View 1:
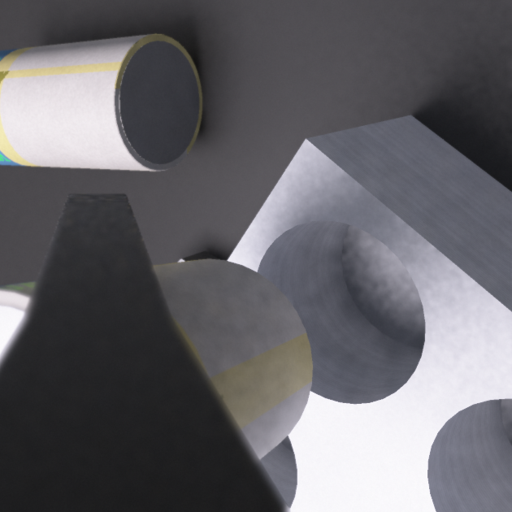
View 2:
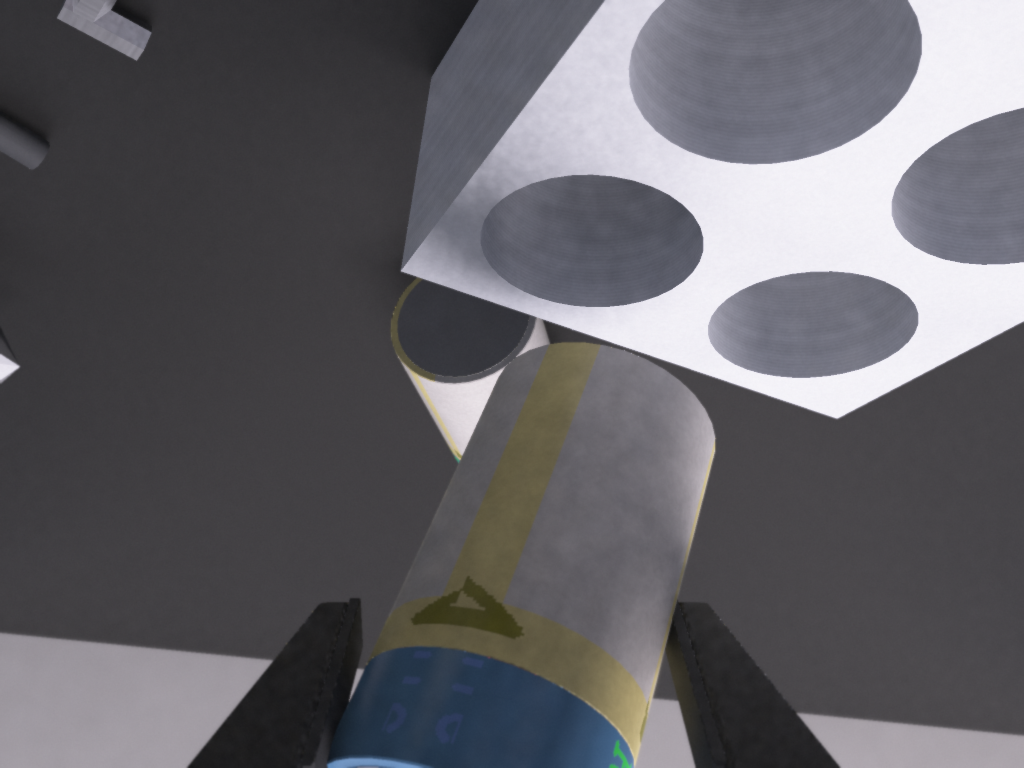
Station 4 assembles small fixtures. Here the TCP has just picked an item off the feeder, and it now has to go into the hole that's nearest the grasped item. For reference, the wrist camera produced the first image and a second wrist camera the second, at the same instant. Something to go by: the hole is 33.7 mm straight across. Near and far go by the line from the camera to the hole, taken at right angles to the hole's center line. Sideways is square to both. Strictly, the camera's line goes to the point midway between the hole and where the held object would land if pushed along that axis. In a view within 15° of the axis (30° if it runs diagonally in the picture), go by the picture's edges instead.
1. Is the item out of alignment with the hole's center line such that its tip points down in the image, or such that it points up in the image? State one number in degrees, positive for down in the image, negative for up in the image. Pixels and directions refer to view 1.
+1

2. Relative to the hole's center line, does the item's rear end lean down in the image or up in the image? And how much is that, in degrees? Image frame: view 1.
up, 1 deg

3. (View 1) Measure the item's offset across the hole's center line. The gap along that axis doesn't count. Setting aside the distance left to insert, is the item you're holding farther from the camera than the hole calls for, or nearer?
Farther

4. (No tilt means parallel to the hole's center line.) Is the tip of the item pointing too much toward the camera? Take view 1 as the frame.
No

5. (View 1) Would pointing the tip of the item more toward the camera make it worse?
No
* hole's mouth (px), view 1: (333, 312)
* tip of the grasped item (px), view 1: (212, 359)
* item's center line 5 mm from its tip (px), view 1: (201, 364)
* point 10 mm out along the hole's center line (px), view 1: (303, 328)
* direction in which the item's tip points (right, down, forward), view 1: [0.48, 0.01, 0.88]
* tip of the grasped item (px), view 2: (602, 424)
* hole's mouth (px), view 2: (590, 247)
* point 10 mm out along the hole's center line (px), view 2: (587, 302)
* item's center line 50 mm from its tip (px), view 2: (489, 742)
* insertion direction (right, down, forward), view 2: [0.08, -0.88, 0.47]
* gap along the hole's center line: 26 mm
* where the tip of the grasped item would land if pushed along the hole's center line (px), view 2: (608, 273)
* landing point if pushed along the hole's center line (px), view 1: (298, 317)

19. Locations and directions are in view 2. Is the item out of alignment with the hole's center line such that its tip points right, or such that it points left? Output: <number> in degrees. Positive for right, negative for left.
+13

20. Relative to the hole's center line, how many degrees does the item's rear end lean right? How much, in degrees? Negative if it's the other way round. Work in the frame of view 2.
-13
